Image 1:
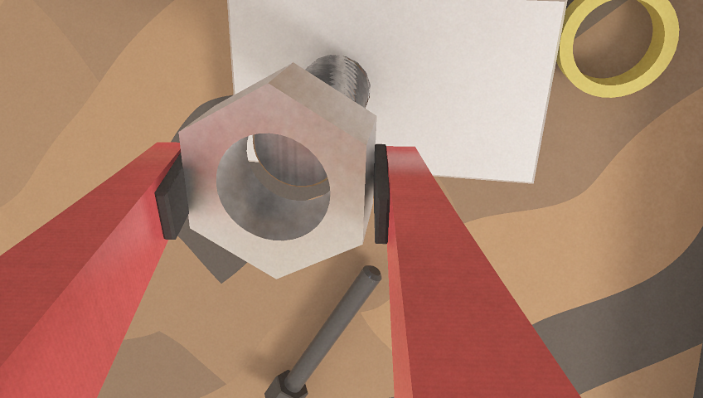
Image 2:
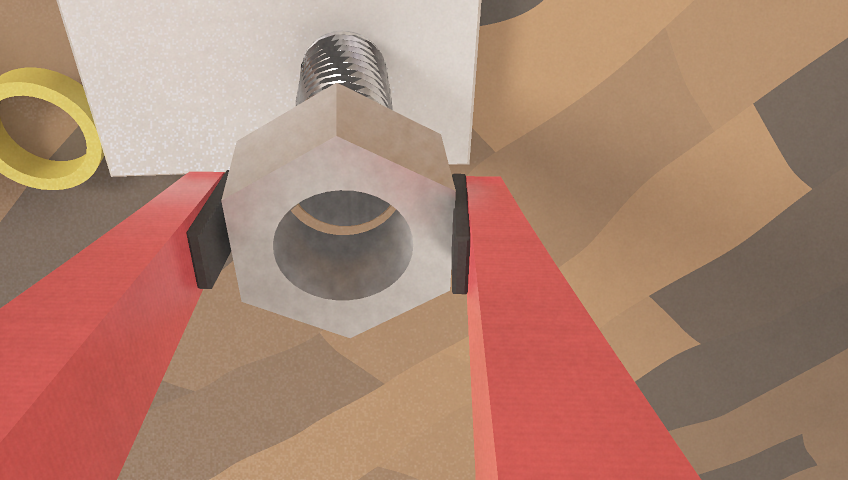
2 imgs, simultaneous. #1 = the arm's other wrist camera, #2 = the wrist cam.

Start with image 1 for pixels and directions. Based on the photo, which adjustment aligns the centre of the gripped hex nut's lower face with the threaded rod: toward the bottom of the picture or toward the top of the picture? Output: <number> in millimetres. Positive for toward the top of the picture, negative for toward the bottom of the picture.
1.1
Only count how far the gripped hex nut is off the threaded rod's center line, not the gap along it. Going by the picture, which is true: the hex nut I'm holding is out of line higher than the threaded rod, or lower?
lower
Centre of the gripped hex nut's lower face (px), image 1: [295, 154]
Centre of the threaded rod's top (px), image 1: [297, 145]
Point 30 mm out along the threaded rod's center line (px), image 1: [252, 210]
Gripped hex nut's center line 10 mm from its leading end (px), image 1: [282, 173]
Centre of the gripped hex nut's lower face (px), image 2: [343, 186]
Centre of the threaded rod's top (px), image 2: [345, 183]
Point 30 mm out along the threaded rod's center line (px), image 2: [347, 302]
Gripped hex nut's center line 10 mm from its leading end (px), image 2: [343, 221]
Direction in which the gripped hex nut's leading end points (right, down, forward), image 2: [-0.10, -0.60, 0.79]
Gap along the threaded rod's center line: 2.6 mm
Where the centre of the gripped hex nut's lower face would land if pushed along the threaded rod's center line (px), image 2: [343, 177]
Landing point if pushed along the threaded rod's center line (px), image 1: [298, 150]
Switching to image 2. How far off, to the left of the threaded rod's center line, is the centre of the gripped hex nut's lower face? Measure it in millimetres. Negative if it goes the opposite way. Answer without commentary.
0.3
